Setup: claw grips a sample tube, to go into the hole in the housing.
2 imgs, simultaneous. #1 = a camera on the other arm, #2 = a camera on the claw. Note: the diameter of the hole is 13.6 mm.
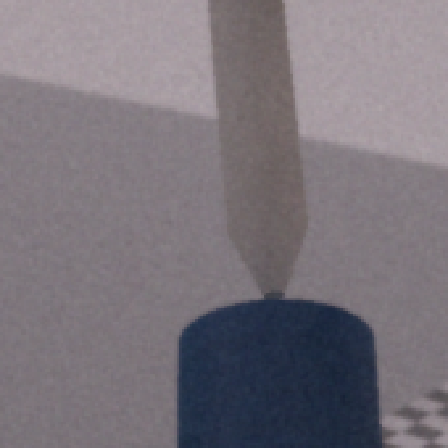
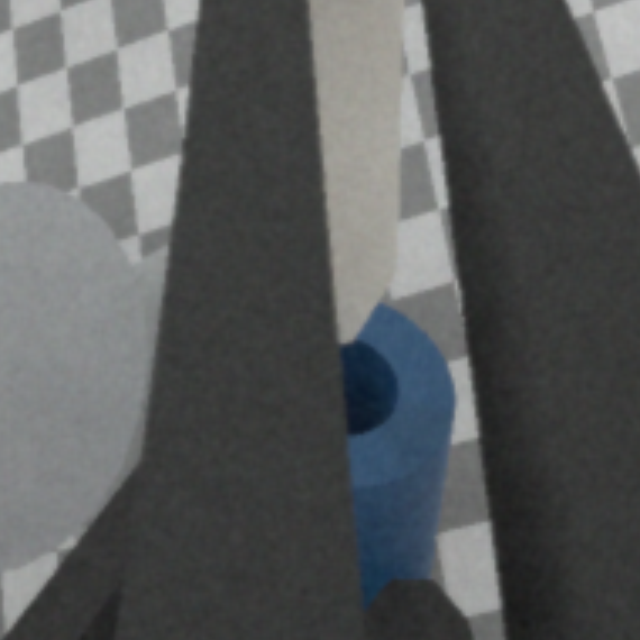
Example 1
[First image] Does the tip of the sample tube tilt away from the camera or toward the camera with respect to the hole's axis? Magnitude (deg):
3° away
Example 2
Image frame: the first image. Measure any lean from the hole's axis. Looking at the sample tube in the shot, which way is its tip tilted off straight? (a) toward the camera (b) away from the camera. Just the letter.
b
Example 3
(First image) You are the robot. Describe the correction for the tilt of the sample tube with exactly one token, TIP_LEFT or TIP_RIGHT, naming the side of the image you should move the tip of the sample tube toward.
TIP_LEFT
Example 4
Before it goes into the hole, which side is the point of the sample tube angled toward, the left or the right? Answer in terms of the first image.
It's angled toward the right.
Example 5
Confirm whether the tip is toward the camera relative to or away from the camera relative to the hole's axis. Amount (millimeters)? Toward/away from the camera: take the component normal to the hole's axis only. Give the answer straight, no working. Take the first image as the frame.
0.0 mm
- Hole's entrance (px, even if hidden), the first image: (276, 345)
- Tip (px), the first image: (274, 295)
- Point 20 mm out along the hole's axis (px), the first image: (271, 215)
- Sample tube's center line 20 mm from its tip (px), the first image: (261, 167)
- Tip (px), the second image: (343, 332)
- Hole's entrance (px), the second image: (336, 383)
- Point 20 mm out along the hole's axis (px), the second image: (353, 244)
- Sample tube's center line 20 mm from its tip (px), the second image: (344, 186)
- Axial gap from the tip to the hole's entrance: 7.5 mm
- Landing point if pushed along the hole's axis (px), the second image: (337, 383)
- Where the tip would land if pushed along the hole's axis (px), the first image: (276, 345)
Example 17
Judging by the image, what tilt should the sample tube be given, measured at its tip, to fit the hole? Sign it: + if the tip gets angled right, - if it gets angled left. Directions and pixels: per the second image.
-5°
